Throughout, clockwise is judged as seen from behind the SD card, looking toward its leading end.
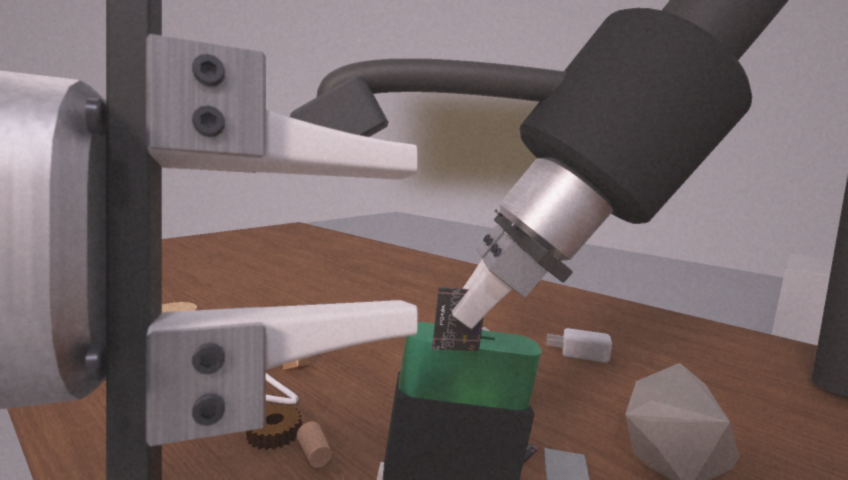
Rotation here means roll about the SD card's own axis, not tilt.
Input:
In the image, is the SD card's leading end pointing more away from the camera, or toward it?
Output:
away
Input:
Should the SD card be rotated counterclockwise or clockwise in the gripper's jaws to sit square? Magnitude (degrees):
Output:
clockwise, 6°
